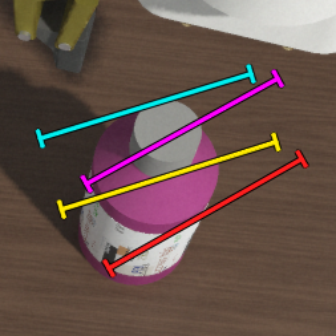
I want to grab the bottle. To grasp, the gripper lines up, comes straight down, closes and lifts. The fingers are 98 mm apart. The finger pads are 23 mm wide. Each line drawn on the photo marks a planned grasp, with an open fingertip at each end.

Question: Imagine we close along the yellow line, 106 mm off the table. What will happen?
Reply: It's held firmly, and lifts cleanly.
